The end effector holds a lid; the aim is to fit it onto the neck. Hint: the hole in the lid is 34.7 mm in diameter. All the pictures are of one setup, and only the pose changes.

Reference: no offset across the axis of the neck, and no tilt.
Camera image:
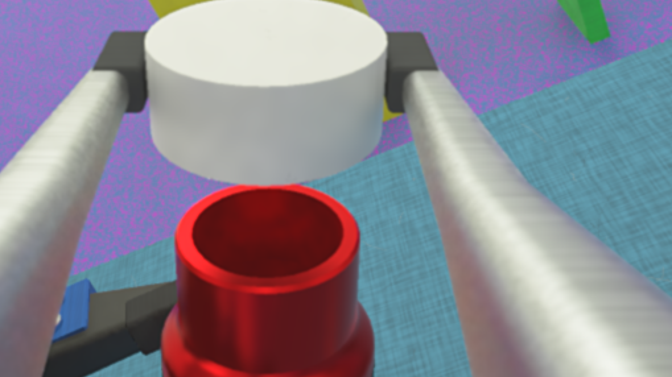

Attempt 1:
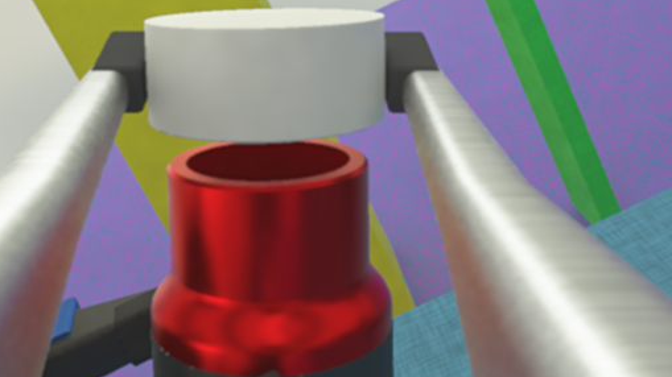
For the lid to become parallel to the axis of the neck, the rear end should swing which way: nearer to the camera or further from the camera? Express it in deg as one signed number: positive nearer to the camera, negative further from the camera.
0.1
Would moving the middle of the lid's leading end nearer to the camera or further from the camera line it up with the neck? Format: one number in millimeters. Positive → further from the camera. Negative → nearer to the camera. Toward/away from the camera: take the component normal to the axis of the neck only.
-0.1
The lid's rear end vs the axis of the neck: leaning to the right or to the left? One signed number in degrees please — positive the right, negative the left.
0.1
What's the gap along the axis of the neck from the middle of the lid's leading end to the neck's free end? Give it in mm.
7.3 mm

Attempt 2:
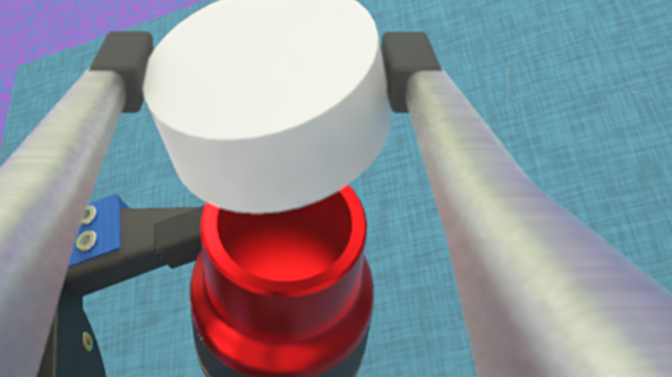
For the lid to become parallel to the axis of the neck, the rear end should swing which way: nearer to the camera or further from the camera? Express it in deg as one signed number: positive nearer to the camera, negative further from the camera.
5.3
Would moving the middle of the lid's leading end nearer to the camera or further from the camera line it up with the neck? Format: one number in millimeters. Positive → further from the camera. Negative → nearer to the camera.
1.9
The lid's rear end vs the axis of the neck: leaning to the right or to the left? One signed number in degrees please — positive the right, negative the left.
-13.8
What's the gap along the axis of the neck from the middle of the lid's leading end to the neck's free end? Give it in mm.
30.7 mm

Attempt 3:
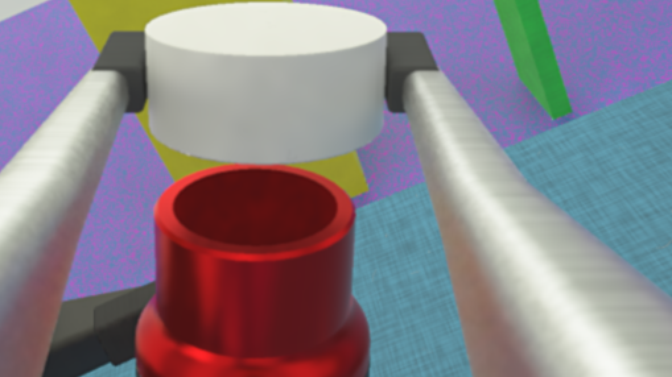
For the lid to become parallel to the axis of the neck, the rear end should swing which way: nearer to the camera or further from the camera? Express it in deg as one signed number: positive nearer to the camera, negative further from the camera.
2.7
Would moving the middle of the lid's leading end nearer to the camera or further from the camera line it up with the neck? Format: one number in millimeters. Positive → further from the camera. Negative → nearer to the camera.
-5.3
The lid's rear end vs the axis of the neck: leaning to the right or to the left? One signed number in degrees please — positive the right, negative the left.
-1.1
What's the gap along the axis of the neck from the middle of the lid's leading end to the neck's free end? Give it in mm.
12.8 mm

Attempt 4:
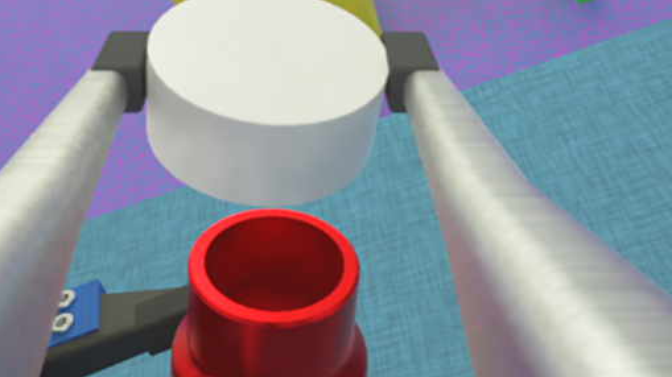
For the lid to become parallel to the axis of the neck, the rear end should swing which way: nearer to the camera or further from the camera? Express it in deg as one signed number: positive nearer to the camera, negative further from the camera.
-6.8
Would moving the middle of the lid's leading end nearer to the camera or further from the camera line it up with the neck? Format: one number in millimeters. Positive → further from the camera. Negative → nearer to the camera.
3.0
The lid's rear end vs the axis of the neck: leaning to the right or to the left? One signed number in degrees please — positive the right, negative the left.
3.8
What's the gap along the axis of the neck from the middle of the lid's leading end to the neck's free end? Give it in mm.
32.6 mm

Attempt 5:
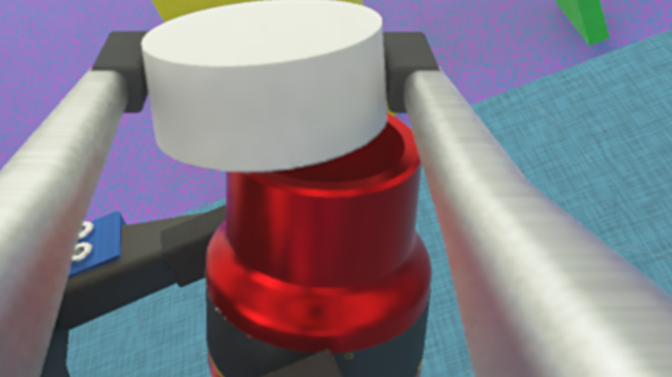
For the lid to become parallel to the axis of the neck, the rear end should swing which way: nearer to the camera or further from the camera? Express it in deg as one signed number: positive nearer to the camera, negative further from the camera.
5.7
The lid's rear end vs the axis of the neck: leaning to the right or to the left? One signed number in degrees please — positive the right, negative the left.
-6.6
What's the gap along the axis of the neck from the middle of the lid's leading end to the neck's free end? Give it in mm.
3.1 mm

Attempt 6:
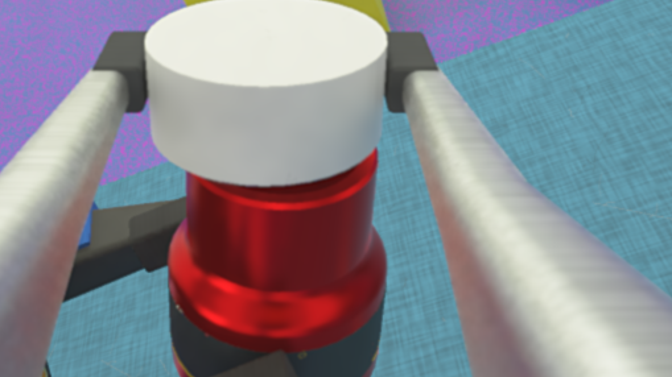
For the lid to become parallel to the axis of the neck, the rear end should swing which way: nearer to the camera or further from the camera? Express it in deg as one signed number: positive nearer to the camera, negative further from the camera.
4.5
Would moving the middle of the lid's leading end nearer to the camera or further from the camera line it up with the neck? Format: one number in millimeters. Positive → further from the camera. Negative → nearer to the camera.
0.4
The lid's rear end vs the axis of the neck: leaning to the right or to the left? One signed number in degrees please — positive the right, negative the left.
-1.7
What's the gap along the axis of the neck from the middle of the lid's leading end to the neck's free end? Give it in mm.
4.5 mm
